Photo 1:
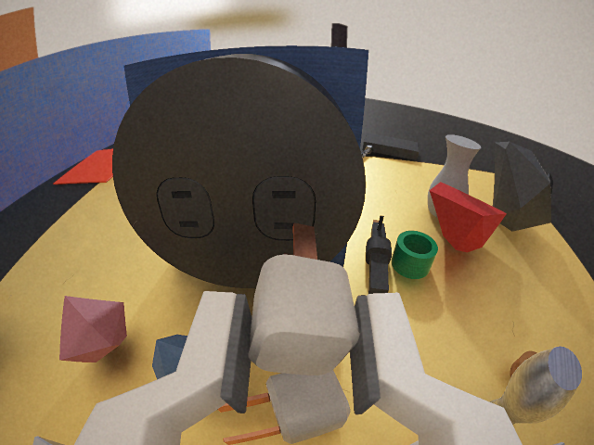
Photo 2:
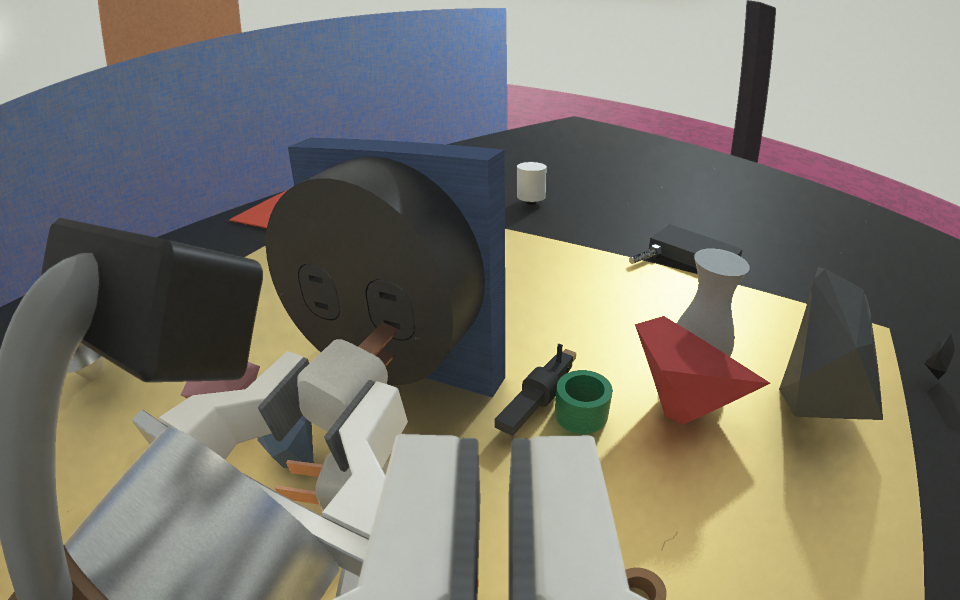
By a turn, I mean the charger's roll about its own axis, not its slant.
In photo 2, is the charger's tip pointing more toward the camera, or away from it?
away
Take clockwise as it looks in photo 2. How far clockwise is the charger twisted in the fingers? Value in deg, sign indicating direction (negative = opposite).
15.6
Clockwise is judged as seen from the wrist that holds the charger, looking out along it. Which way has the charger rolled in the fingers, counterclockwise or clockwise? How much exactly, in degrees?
15.6 deg clockwise
